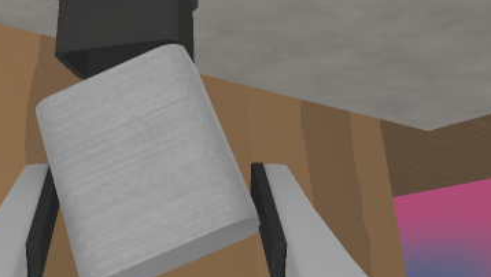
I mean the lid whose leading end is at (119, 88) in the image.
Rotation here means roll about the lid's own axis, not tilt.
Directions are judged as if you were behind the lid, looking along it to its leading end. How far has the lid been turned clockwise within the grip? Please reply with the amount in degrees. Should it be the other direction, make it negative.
-15.4
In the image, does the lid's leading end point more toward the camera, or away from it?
Away
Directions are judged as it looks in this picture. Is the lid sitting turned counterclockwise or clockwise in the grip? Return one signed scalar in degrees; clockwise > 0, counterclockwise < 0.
-15.4
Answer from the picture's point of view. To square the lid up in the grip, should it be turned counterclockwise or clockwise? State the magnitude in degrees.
Clockwise, 15.4°
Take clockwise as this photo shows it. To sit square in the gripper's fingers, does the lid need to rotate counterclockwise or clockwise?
Clockwise
